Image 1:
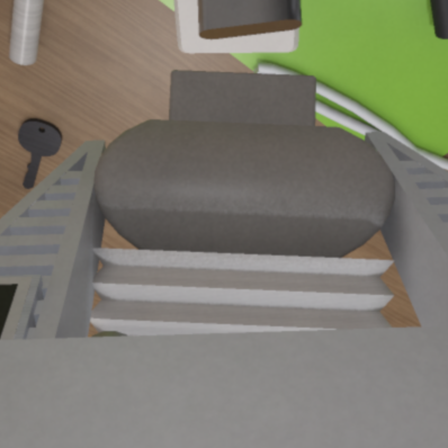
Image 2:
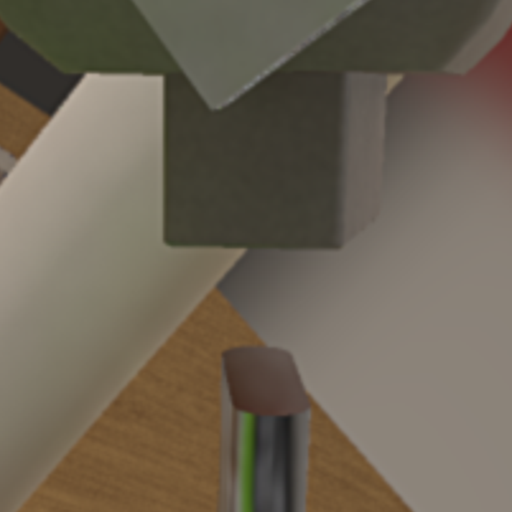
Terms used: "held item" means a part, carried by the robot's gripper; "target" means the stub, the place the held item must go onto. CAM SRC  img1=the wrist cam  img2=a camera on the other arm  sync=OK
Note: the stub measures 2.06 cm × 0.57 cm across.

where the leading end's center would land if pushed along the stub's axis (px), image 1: [239, 29]
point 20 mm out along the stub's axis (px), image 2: [273, 101]
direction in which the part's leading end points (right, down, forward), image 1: [0.04, -0.99, 0.12]
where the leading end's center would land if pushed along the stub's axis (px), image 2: [275, 371]
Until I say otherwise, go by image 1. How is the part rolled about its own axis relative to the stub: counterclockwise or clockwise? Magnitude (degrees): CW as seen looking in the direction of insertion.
clockwise, 13.8°
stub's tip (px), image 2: [263, 377]
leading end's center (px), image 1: [241, 81]
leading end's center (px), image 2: [281, 230]
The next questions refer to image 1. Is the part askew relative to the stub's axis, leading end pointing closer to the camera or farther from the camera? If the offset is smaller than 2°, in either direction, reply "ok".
ok
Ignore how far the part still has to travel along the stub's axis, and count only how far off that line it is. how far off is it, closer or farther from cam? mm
closer, 1 mm
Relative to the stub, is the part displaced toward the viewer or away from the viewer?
Toward the viewer
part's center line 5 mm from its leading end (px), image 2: [283, 160]
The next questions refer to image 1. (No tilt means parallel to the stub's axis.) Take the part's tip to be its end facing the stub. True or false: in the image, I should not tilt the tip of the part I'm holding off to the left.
False
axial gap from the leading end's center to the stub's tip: 11 mm
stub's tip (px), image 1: [249, 29]
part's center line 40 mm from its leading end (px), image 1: [234, 289]
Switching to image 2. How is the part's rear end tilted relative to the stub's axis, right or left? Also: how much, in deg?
left, 0.5°
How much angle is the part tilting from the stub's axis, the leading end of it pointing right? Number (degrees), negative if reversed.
0.5
